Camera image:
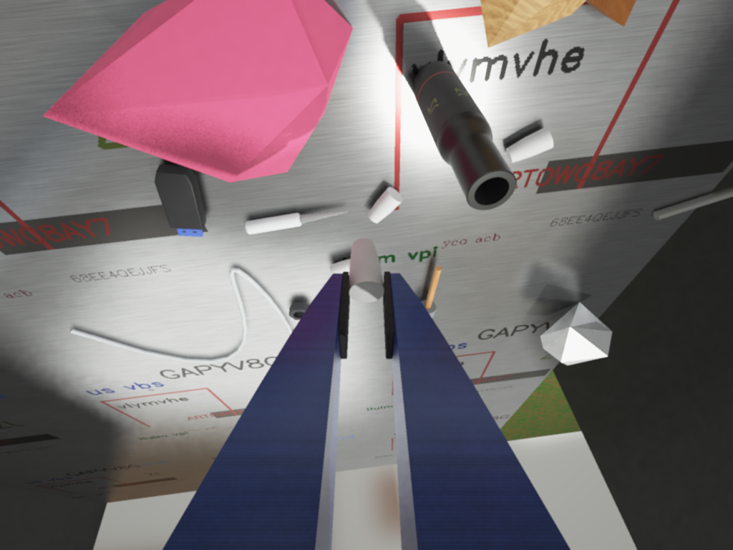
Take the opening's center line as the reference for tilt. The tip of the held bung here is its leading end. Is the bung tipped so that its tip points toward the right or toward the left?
Its tip points toward the right.
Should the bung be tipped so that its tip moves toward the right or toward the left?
Its tip should move toward the left.
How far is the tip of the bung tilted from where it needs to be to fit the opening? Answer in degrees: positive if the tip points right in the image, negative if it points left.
+2°
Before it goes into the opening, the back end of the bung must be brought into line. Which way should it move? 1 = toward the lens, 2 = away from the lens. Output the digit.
2
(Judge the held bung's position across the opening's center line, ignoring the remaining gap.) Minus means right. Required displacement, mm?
-49.8 mm
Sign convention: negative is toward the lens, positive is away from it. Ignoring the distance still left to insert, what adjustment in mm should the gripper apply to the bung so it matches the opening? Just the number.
-5.1
